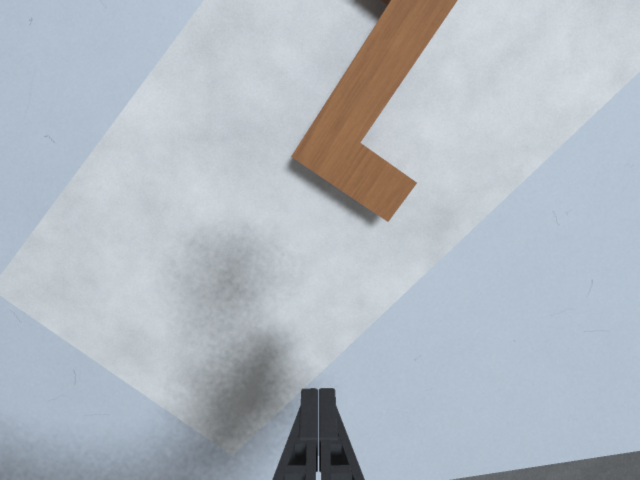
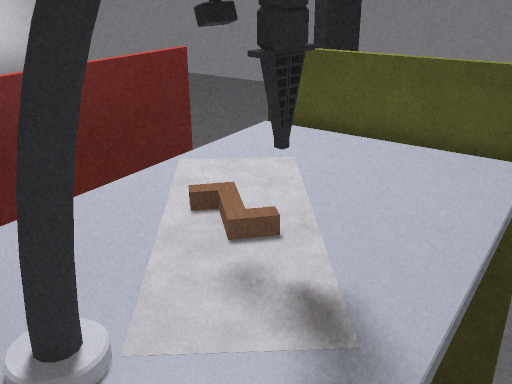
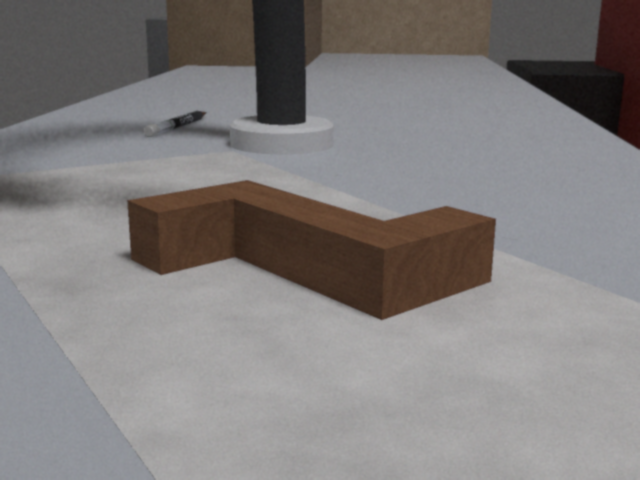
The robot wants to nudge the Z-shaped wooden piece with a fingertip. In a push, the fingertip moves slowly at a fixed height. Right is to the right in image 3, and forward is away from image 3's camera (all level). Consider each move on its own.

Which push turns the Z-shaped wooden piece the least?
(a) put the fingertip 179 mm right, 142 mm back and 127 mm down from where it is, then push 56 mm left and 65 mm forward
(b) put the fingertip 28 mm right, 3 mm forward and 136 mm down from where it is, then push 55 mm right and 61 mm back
(a)

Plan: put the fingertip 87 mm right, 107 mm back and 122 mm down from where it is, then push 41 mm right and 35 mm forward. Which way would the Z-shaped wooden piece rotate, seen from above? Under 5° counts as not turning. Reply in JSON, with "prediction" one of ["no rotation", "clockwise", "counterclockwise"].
{"prediction": "counterclockwise"}

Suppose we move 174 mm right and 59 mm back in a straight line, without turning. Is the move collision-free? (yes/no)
yes

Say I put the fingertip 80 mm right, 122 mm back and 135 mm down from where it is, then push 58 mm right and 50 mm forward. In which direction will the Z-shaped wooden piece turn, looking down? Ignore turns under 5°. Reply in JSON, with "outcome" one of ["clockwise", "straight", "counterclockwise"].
{"outcome": "counterclockwise"}

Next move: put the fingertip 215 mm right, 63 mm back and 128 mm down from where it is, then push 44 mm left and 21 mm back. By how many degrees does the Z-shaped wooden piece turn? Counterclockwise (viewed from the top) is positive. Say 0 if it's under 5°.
-14

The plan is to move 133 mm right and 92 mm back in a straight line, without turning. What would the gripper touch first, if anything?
Nothing

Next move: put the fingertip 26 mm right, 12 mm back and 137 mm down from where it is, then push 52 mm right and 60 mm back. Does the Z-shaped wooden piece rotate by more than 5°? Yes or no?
Yes

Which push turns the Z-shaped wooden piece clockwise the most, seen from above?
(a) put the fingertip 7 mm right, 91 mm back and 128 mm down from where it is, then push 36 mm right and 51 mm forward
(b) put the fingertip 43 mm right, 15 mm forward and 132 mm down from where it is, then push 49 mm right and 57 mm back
(a)

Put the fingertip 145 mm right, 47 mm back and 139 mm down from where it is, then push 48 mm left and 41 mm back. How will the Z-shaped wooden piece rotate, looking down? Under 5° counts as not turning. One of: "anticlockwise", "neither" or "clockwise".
clockwise

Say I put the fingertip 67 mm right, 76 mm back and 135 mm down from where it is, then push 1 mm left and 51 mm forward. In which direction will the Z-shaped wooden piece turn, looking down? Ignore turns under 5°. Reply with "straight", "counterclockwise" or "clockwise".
clockwise

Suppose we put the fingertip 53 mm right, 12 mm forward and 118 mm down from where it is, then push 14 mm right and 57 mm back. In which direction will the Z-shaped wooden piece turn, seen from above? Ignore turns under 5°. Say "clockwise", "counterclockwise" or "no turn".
counterclockwise

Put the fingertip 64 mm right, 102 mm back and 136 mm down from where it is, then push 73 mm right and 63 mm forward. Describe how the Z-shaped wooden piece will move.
It slides, and turns clockwise by about 25° (seen from above).
